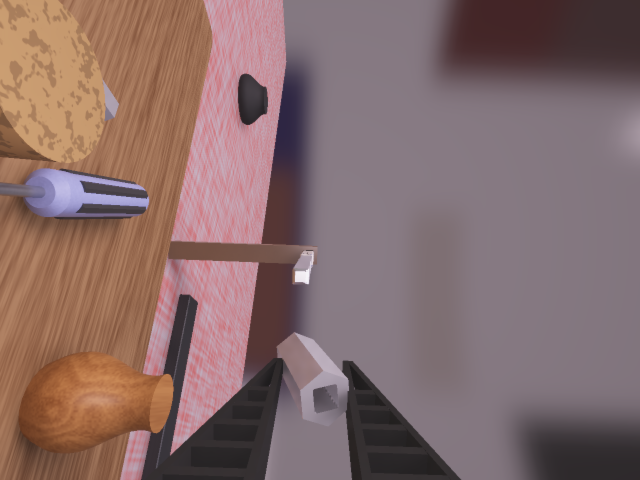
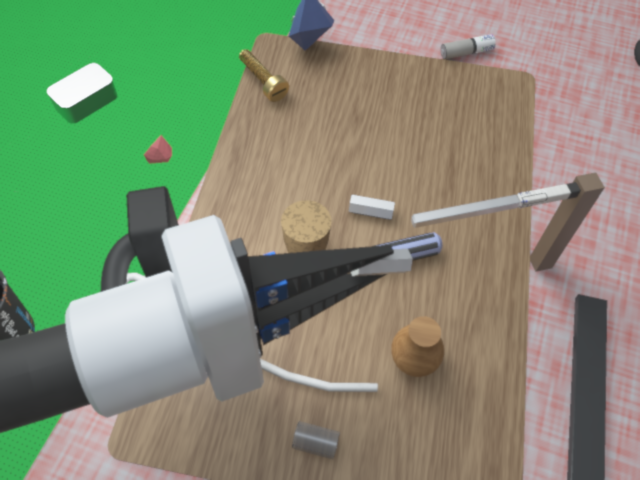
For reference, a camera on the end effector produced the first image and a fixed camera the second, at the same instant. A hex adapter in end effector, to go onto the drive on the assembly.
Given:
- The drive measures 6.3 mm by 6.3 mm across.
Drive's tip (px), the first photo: (300, 276)
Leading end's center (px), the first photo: (295, 353)
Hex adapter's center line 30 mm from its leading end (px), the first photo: (321, 391)
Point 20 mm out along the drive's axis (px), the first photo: (297, 285)
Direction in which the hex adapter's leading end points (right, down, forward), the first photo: [-0.30, -0.05, 0.95]
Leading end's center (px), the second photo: (406, 260)
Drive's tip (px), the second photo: (412, 221)
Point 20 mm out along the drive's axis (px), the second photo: (381, 227)
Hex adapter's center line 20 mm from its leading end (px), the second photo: (376, 262)
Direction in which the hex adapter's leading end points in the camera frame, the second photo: [0.92, -0.03, 0.38]
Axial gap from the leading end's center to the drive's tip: 12 mm
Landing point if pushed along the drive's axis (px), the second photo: (425, 256)
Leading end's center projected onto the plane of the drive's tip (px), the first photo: (297, 342)
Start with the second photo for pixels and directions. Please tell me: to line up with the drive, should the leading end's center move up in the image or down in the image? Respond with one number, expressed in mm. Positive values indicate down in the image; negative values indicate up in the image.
-22
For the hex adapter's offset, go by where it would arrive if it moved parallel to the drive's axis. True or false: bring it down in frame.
False
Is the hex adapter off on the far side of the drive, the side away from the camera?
No
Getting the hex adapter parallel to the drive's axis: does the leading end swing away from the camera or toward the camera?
Toward
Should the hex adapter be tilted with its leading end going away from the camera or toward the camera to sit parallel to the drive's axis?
Toward
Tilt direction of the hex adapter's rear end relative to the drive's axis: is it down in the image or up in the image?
Up
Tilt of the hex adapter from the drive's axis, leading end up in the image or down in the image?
Down
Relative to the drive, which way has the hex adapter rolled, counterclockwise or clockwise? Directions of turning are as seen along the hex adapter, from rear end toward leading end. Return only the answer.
Counterclockwise
